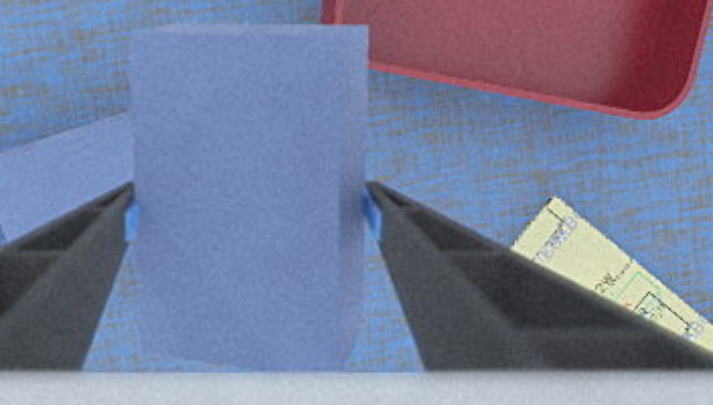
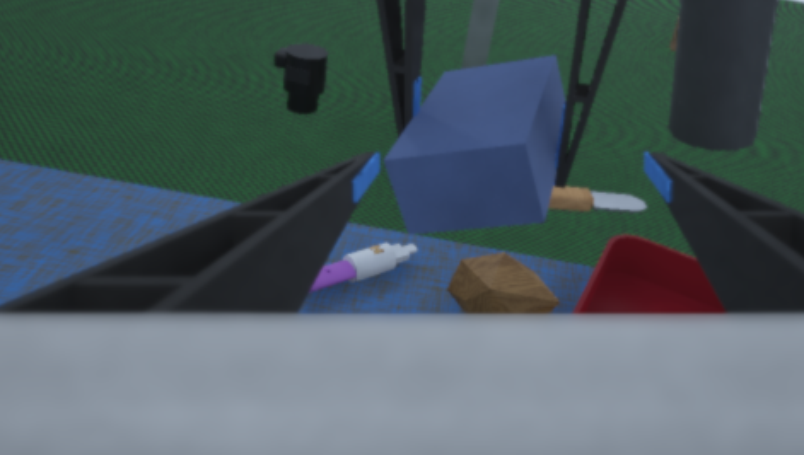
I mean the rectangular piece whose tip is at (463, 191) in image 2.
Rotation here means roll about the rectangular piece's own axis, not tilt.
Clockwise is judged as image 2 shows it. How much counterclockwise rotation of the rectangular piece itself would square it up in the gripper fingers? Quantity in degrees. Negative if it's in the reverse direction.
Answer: -18
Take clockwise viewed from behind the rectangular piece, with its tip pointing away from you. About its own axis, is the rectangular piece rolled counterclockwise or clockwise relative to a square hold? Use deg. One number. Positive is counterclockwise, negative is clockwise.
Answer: -18
